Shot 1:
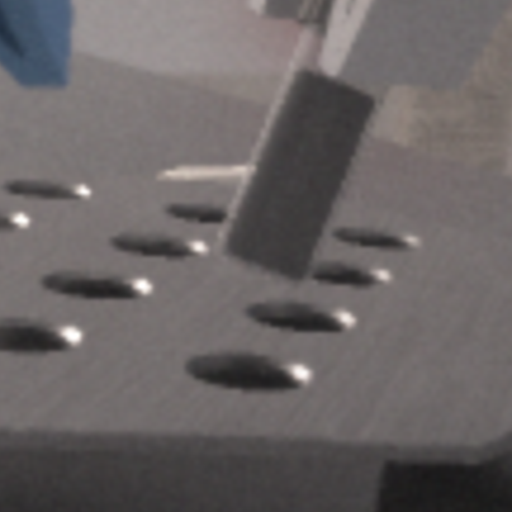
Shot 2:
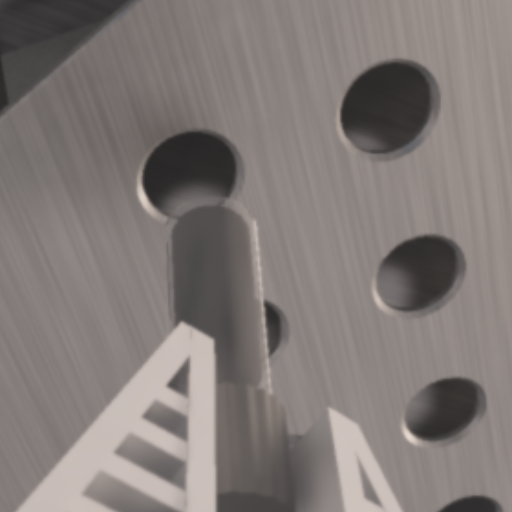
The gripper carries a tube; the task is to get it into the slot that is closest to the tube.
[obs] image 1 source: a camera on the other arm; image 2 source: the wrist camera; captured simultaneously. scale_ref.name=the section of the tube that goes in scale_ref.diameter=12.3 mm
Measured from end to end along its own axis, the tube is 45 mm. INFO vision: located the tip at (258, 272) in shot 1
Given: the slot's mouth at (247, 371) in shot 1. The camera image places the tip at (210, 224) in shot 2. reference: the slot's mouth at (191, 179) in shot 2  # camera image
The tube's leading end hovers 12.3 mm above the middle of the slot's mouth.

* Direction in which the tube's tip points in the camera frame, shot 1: [-0.38, 0.92, -0.10]
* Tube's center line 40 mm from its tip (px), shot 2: (226, 488)
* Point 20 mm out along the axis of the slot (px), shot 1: (264, 211)
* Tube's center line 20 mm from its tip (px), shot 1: (321, 121)
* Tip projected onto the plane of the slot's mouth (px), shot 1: (248, 370)
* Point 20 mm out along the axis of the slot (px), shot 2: (221, 250)
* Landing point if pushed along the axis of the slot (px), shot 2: (192, 182)

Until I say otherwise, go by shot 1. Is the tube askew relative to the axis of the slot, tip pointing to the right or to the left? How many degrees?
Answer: Left, 16.5°
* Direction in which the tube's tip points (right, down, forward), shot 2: [-0.06, -0.83, 0.55]

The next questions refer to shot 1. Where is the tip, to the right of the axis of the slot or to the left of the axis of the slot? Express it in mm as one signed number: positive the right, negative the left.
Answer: 0.1

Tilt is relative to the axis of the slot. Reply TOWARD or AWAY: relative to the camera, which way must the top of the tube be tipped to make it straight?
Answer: TOWARD

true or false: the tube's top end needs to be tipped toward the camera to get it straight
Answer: true
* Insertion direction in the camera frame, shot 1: [-0.11, 0.98, 0.15]
